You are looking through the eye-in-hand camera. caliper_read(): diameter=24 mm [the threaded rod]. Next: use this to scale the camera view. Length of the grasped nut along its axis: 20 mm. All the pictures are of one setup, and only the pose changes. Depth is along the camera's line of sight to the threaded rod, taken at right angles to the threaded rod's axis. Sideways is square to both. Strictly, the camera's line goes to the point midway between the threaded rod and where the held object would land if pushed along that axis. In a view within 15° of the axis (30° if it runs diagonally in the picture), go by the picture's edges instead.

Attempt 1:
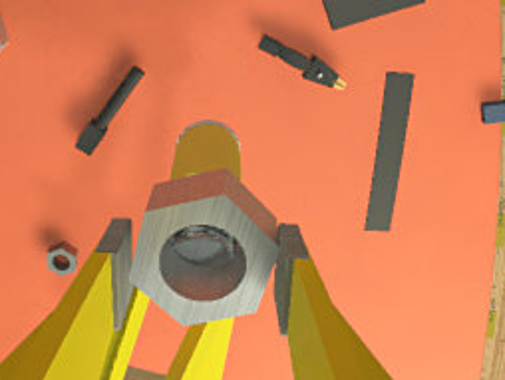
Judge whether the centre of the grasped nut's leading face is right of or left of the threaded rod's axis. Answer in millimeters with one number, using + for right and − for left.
1.3

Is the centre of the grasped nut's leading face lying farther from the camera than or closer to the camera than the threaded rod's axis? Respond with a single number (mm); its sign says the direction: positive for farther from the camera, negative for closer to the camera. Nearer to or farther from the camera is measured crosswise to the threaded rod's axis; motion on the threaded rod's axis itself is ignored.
-14.2

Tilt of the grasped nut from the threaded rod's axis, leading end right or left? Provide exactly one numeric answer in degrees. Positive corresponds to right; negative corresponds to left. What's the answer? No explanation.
1.3

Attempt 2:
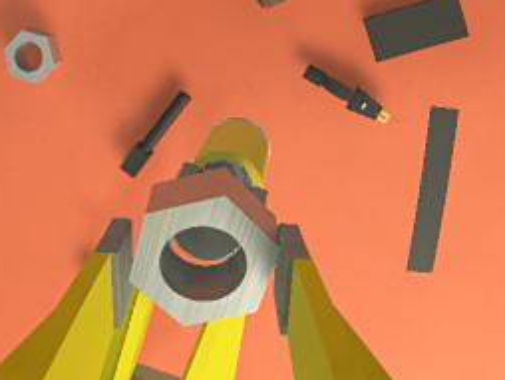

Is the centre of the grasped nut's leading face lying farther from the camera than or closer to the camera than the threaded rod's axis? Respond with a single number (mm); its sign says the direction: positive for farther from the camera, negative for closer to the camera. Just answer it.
-2.0

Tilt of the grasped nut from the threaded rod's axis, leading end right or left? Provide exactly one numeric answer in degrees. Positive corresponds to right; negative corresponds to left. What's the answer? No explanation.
-7.9

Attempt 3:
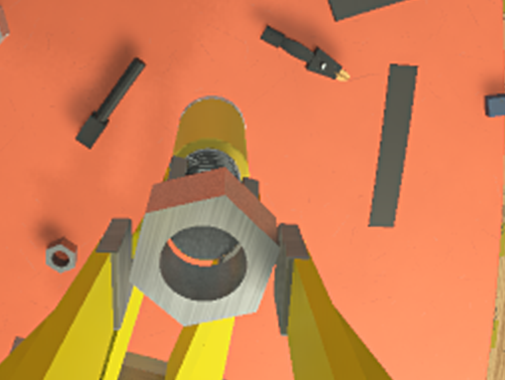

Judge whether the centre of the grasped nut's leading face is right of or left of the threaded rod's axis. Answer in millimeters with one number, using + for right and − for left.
0.0

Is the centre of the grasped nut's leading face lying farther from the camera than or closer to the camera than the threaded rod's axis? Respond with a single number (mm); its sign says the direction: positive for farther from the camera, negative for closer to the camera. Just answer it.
0.3

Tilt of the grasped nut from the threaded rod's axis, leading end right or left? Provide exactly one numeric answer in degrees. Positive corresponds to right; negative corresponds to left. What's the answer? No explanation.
0.0

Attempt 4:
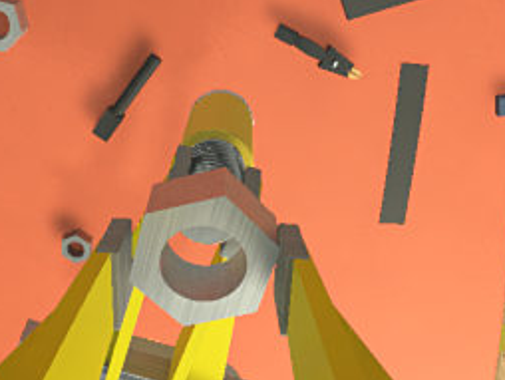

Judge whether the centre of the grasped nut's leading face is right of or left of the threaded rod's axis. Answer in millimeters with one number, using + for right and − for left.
0.0

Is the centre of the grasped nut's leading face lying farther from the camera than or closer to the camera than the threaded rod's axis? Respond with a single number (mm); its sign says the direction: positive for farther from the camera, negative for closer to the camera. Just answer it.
0.0

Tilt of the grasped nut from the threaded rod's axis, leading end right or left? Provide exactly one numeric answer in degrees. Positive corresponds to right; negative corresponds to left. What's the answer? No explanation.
-2.0

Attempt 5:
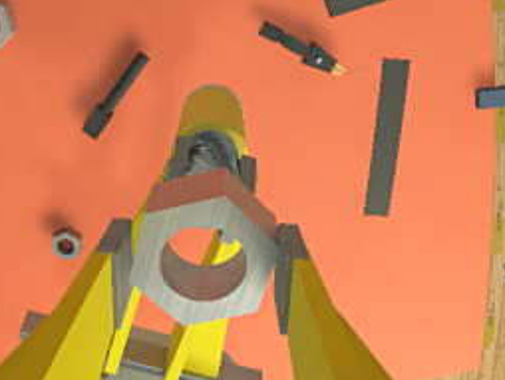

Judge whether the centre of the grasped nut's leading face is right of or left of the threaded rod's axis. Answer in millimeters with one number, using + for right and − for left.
0.0

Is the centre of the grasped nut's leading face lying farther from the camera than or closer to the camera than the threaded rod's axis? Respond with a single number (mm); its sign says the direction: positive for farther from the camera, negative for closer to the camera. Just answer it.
0.0

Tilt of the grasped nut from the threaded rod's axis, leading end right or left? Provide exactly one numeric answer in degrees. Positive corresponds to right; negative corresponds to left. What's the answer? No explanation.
0.0

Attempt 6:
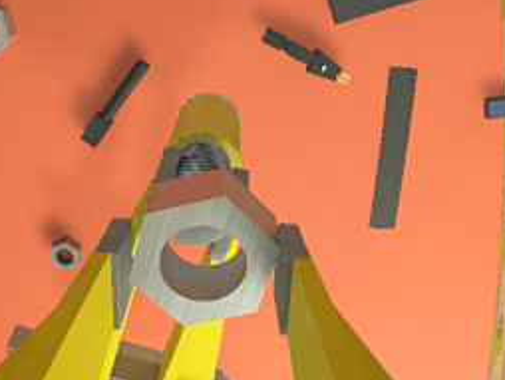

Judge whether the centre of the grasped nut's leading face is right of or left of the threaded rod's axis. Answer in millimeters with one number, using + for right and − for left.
3.9

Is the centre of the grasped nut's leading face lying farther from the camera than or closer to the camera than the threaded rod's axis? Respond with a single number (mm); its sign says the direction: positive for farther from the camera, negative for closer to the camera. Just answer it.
0.2

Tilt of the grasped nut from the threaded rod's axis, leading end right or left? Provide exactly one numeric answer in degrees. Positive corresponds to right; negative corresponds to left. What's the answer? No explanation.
-1.2

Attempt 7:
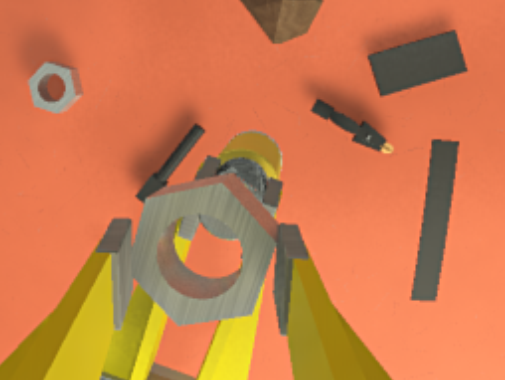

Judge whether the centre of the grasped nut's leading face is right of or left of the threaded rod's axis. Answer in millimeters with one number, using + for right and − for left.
-0.8

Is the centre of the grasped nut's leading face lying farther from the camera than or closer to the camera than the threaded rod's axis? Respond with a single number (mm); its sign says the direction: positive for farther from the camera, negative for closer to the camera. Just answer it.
3.4

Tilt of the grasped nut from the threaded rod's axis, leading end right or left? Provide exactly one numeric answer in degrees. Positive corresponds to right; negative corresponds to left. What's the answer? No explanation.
3.3

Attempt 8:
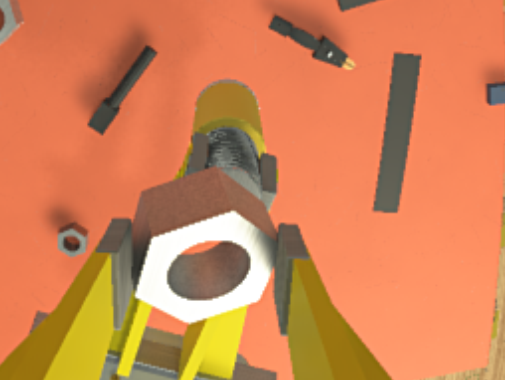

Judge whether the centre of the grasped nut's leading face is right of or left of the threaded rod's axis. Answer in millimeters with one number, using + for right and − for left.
-10.2

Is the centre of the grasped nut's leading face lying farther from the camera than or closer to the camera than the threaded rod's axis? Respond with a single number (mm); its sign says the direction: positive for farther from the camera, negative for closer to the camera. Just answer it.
0.5

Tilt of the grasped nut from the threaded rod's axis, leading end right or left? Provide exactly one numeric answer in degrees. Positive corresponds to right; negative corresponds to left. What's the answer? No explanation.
-14.9
